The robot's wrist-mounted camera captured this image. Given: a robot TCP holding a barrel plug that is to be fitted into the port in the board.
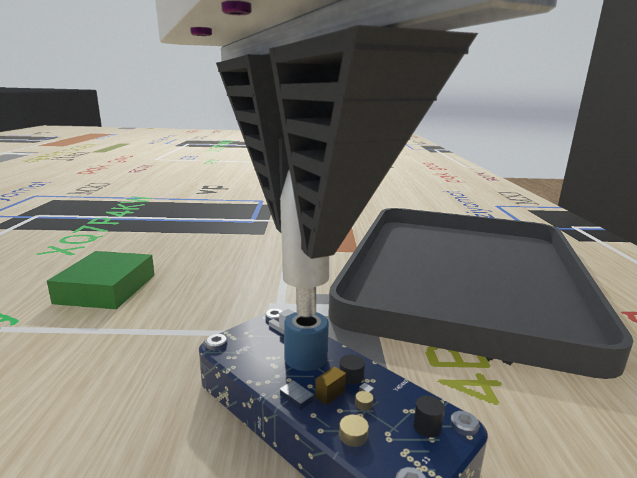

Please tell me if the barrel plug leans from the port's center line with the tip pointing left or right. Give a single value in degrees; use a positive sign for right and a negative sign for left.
1
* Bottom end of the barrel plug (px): (306, 314)
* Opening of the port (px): (306, 321)
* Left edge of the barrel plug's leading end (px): (299, 314)
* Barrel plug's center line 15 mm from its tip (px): (305, 263)
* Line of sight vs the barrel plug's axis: 61°
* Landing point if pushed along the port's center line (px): (306, 322)
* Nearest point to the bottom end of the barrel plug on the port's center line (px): (306, 312)
